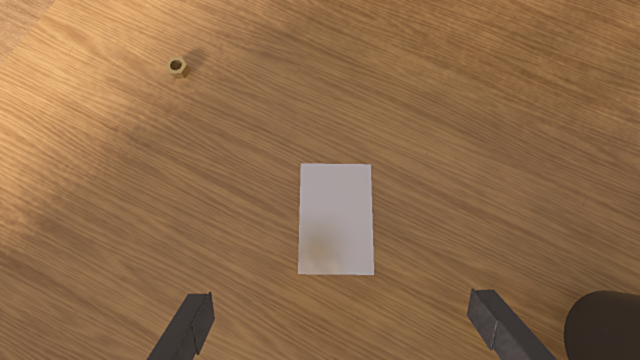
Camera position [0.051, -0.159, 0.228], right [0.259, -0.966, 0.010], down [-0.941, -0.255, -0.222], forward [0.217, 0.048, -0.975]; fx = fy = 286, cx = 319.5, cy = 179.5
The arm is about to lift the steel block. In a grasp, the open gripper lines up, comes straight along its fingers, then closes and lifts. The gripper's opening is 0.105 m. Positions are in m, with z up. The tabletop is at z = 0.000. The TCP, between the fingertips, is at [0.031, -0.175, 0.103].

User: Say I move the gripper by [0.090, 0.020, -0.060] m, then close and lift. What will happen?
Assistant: The fingers miss it, and close on air.

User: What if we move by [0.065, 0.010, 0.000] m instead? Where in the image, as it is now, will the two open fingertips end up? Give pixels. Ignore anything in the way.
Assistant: [241, 152] and [467, 151]

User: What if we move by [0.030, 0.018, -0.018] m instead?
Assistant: [212, 224] and [423, 222]

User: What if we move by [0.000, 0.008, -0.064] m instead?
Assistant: [237, 281] and [404, 278]

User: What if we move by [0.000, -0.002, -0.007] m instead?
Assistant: [224, 303] and [465, 300]
